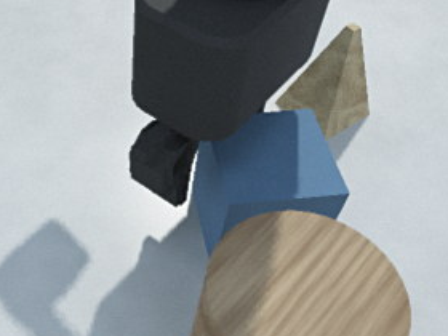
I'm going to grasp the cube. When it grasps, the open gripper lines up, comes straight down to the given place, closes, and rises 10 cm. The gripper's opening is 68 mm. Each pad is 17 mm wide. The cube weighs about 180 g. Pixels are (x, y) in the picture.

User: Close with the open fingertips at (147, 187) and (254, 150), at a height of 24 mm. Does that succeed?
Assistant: No.
